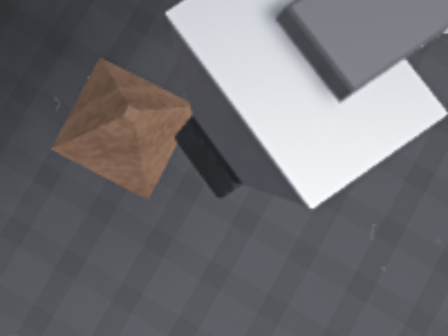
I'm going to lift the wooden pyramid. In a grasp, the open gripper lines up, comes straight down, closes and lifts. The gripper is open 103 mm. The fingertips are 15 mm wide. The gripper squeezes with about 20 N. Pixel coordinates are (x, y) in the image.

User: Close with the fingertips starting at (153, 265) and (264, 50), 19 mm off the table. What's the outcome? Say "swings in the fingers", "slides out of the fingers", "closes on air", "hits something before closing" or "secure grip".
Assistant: closes on air
